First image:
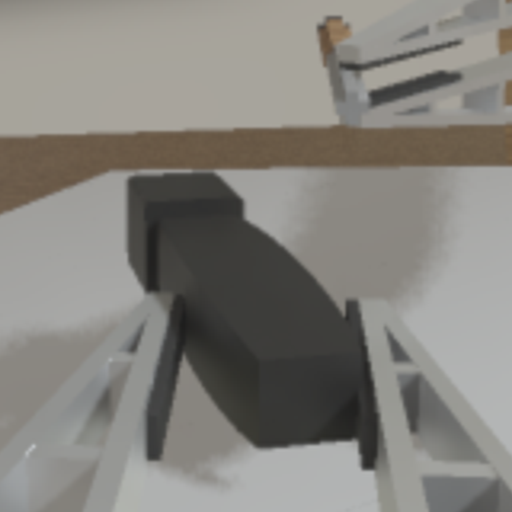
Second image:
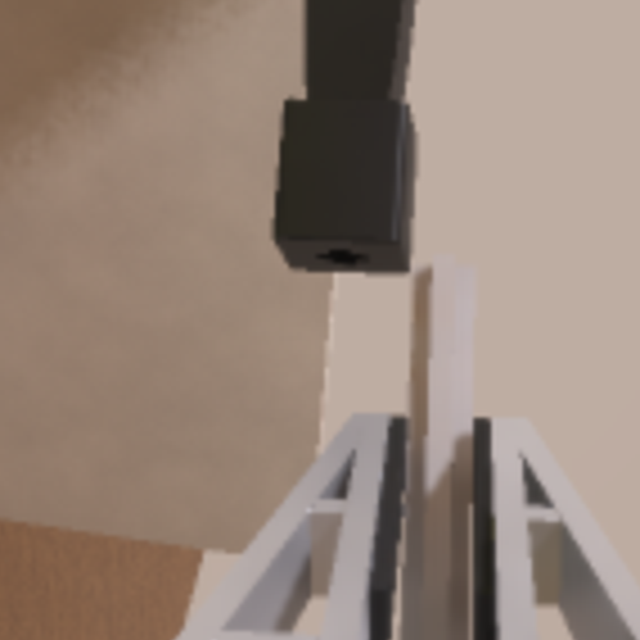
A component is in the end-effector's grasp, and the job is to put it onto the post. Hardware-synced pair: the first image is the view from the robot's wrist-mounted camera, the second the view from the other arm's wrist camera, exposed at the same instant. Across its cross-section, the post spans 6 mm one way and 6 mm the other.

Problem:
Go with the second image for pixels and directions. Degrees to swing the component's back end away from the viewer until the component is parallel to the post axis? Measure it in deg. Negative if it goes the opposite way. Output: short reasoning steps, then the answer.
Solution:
Leading end at (342, 257)
30 mm back along its center line: (359, 28)
If it were straight, that would be at (355, 63)
The difference has a component of 43.3 px toward the viewer
At about 4.9 px/mm, that's 43.3 / 4.9 = 8.8 mm
Its back end leans asin(8.8 / 30) = 17° that way, so its leading end points away from the viewer
=> 17
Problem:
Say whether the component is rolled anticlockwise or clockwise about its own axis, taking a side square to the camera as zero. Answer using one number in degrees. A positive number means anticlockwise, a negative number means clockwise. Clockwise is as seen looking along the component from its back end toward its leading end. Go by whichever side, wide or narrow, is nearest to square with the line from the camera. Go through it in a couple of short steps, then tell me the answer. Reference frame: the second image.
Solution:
Across its leading end, its midline runs from (280, 255) to (405, 259)
Square to the camera, that would run from (279, 252) to (405, 262)
So it's rolled about 8° clockwise
=> -8
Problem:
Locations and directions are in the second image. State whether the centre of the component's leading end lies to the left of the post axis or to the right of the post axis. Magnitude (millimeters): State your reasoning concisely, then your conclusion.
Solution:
Leading end at (342, 257), post at (444, 271)
Gap along the axis ≈ 20.5 mm
Pushed straight on, it lands at (332, 410)
Its miss has a component of 104.1 px to the left
Scale that way ≈ 9.39 px/mm
Offset = 104.1 / 9.39 = 11.1 mm
=> left, 11.1 mm
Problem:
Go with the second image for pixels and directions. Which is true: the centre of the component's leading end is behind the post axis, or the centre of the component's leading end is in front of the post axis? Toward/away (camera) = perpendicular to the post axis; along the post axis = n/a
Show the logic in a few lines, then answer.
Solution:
The second image: leading end at (342, 257), post at (444, 271)
The first image: leading end at (172, 217), post at (352, 107)
Let g be the gap along the axis, d the offset away from the second image's camera, and s the offset to the right in the second image
s ≈ -11.1 mm
In the second image it looks 1.3 mm out along the axis: 0.85 g - 0.52 d - 0.02 s = 1.3
In the first image it looks -32.9 mm across the axis (right is positive): -0.99 d + 0.16 s = -32.9
Solving: g = 20.5 mm, d = 31.4 mm
=> behind
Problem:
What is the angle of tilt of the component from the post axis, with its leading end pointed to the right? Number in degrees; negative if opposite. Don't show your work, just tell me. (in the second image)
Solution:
-1
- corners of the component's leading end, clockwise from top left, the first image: (125, 175), (217, 170), (217, 259), (127, 265)
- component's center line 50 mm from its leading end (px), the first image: (252, 324)
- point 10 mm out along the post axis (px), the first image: (355, 121)
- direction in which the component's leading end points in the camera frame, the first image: [-0.19, -0.19, 0.96]
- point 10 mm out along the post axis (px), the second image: (446, 186)
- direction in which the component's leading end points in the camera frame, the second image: [-0.07, 0.95, -0.31]
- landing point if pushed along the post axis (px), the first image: (182, 182)
